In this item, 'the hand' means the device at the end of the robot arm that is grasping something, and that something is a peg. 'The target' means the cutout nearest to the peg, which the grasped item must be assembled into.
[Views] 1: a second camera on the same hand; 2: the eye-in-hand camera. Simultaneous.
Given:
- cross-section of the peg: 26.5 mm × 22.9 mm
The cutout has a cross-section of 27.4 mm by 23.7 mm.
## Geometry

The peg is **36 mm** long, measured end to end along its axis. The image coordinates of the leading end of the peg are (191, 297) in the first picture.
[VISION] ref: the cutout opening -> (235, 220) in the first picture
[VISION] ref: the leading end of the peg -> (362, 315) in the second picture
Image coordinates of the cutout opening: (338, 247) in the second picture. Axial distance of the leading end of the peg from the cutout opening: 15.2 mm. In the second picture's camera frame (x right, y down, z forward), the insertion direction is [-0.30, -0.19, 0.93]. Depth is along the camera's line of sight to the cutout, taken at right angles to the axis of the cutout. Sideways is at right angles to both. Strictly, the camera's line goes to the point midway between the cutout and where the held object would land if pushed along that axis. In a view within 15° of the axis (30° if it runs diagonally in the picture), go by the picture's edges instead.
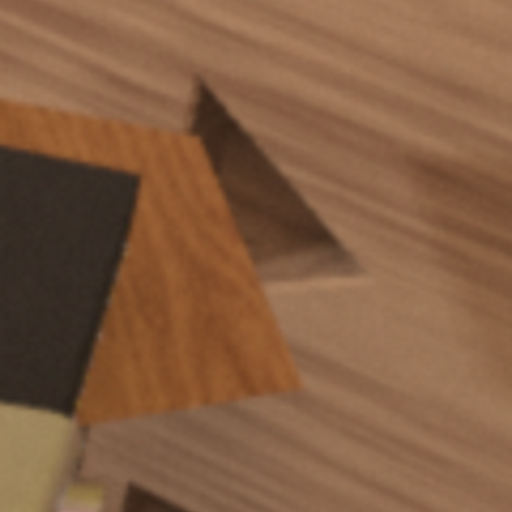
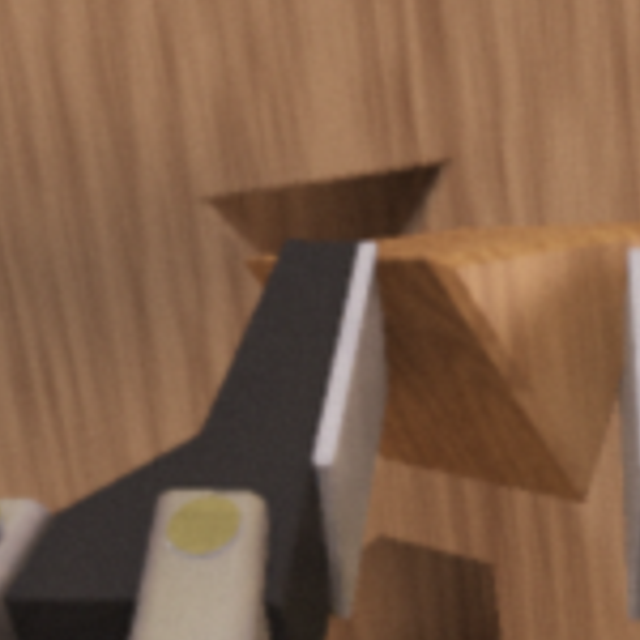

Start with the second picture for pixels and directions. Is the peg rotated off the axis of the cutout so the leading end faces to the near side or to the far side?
far side

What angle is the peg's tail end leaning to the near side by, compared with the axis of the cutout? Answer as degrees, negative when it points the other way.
5.0

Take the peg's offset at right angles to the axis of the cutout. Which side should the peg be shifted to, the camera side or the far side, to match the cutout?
The camera side, 3.4 mm.

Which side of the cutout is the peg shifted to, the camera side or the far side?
The far side, 3.4 mm.

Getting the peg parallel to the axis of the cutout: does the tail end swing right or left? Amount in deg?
left, 26.2°

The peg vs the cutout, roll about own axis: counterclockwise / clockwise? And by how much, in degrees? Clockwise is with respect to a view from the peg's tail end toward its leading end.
clockwise, 5.9°

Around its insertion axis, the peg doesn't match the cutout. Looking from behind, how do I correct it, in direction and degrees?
Counter-clockwise by 5.9°

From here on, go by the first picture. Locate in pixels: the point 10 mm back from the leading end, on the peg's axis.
(131, 298)

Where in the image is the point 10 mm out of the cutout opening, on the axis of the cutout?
(188, 261)

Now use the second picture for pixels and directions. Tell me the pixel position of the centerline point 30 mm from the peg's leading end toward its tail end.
(533, 324)

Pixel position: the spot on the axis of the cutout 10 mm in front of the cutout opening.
(349, 271)

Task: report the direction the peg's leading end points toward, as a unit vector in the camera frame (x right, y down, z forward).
[-0.64, 0.07, 0.76]

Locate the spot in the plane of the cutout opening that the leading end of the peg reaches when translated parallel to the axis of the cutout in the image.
(345, 274)

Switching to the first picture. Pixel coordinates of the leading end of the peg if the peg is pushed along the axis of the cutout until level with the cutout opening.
(263, 230)

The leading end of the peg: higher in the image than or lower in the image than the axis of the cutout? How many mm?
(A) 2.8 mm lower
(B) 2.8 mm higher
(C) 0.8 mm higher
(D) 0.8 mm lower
A

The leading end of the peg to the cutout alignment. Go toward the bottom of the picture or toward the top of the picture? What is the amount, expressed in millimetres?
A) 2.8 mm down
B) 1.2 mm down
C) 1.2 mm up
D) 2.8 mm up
D
